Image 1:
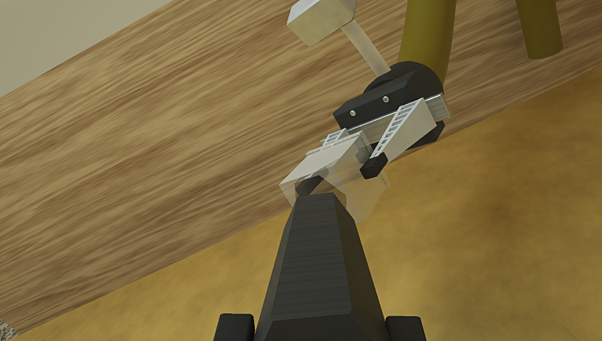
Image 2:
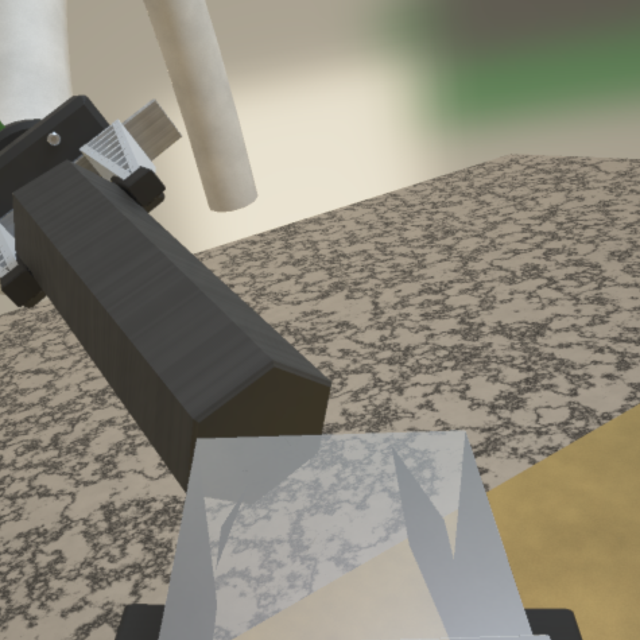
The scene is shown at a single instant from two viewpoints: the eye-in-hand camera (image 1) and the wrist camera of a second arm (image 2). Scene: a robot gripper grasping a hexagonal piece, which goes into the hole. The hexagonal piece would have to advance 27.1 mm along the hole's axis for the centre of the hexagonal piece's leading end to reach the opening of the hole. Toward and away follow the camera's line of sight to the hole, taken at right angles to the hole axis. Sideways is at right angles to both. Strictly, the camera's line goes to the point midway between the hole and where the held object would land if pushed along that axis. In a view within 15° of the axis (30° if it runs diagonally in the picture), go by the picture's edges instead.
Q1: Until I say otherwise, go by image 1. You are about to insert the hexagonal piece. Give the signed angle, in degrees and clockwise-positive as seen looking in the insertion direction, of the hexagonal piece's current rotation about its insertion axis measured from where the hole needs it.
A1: +20.3°

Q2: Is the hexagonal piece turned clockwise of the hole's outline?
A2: Yes.

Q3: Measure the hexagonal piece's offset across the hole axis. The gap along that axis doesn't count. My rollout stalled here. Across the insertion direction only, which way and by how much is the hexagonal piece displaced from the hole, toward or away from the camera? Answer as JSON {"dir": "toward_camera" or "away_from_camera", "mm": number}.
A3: {"dir": "toward_camera", "mm": 12.2}

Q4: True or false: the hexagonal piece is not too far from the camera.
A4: True
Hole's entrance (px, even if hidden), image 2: [332, 523]
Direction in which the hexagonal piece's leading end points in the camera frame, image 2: [0.56, 0.48, -0.68]
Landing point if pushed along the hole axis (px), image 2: [257, 527]
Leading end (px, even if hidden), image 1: [319, 223]
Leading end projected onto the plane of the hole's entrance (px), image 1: [337, 198]
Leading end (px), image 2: [263, 439]

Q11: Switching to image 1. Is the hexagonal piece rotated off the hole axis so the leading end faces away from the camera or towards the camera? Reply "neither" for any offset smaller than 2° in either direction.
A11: Away

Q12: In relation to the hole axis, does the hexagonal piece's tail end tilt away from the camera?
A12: No
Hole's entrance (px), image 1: [320, 202]
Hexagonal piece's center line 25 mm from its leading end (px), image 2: [210, 379]
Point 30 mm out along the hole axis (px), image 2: [327, 427]
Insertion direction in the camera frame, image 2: [0.02, 0.48, -0.88]

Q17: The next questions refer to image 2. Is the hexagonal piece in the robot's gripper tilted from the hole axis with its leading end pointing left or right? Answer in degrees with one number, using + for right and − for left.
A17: +32.9
